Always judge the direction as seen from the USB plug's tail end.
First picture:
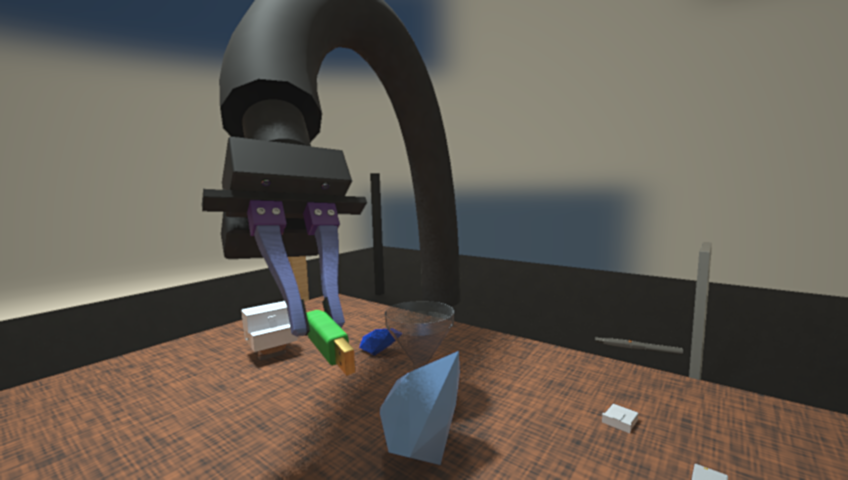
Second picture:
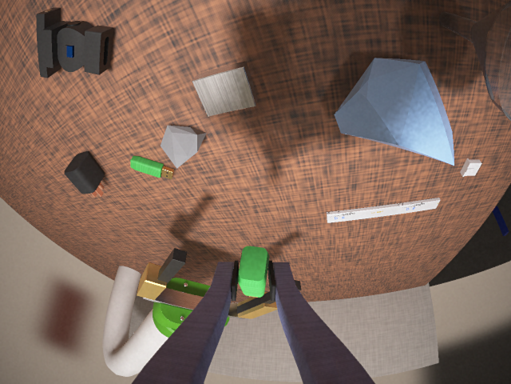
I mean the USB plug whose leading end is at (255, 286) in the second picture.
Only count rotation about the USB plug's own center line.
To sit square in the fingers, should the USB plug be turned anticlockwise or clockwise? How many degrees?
Anticlockwise, 8°
